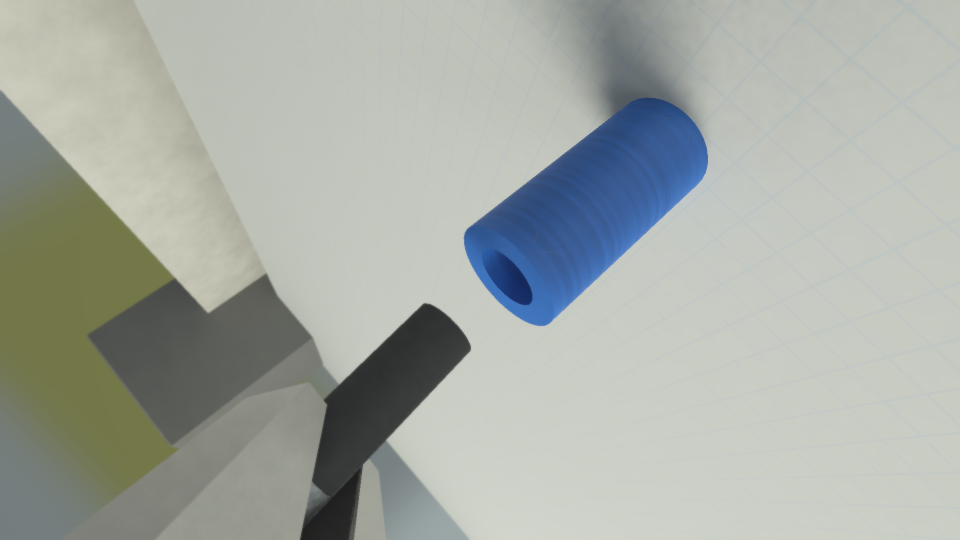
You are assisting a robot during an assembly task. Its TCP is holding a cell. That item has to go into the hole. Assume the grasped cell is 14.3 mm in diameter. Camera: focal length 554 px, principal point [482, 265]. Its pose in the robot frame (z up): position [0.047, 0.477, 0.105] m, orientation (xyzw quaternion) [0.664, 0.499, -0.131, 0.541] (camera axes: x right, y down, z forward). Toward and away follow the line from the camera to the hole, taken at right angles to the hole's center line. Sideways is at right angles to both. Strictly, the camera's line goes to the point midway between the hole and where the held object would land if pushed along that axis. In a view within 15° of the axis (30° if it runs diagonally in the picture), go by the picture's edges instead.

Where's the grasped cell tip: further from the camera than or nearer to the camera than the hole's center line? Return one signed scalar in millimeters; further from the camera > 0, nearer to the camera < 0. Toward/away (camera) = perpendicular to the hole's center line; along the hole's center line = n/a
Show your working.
Tip at [447, 326], hole at [506, 277]
Gap along the axis ≈ 16.7 mm
Pushed straight in, it lands at [501, 280]
Its miss has a component of 5.3 px further from the camera
Scale that way ≈ 1.76 px/mm
Offset = 5.3 / 1.76 = 3.0 mm
Answer: 3.0

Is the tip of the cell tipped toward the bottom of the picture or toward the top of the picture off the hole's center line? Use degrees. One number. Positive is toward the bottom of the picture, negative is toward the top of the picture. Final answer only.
-5

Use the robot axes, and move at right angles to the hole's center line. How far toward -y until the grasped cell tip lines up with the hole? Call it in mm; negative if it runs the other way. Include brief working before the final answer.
Move toward the bottom of the picture ≈ 0.2 mm, along [0.90, 0.44, 0.00]
Move further from the camera ≈ -3.0 mm, along [0.44, -0.90, 0.00]
y: 0.2 × 0.44 + -3.0 × -0.9 = 2.8 mm
Answer: -2.8

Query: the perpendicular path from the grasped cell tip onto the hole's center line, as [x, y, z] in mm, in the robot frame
[-1.2, 2.8, 0.0]

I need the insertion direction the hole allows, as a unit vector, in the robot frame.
[0.00, 0.00, -1.00]

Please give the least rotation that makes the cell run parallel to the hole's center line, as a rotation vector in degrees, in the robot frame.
[2, -4, 0]

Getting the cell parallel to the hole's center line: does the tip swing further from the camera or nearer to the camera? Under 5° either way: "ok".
ok

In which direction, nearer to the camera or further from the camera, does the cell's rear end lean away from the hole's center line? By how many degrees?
0°

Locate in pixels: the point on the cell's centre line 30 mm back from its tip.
[341, 433]

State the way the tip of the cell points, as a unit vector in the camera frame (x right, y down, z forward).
[0.66, -0.65, 0.38]

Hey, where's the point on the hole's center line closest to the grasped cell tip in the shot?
[450, 324]

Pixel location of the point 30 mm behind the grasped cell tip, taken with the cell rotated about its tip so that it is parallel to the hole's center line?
[332, 424]

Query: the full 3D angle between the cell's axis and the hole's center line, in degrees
5°
